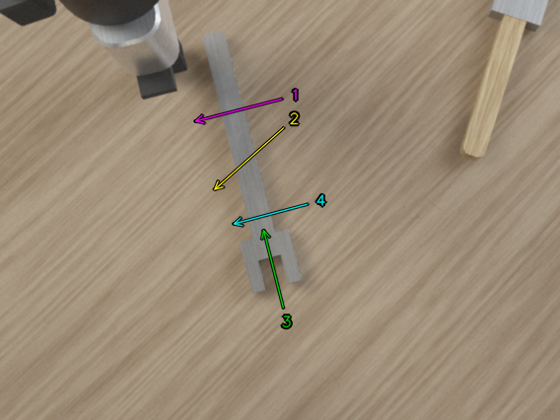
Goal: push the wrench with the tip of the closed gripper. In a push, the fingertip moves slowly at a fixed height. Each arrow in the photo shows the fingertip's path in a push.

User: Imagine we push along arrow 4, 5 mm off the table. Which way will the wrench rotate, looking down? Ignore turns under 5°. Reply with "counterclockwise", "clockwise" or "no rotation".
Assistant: clockwise
